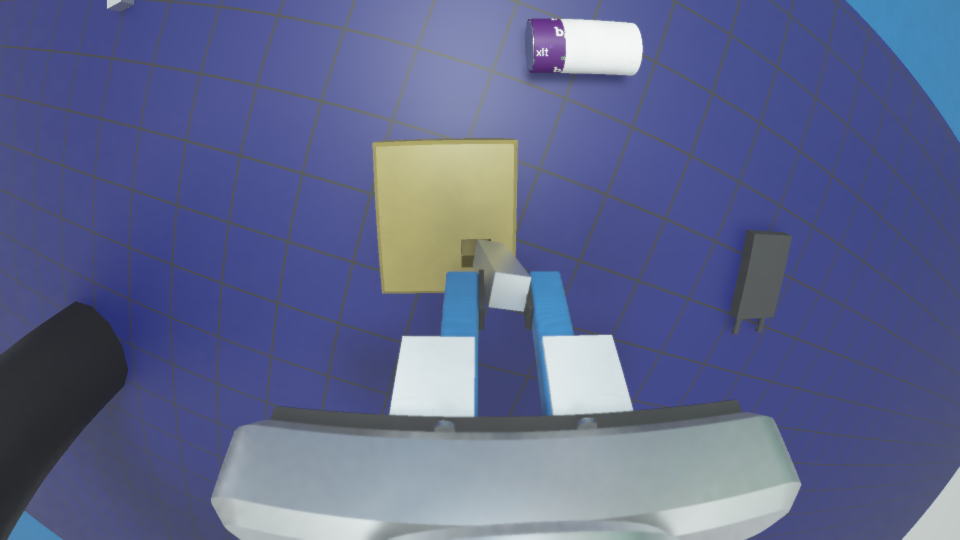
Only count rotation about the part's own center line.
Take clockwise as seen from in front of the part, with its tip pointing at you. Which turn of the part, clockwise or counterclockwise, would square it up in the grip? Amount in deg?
clockwise, 10°
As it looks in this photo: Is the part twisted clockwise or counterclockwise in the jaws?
clockwise
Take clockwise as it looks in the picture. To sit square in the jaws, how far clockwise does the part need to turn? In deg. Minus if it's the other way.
-10
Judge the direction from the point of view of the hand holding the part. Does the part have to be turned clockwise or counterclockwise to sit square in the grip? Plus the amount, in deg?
counterclockwise, 10°
